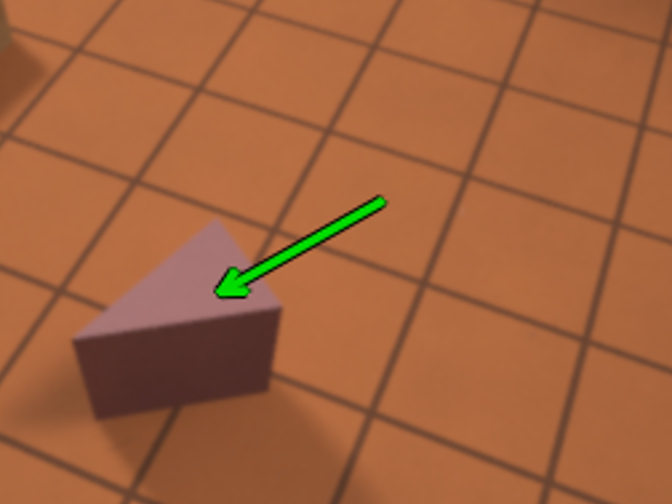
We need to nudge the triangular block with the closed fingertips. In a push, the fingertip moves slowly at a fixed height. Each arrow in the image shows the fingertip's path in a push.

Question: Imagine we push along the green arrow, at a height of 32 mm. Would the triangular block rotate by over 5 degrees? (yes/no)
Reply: no
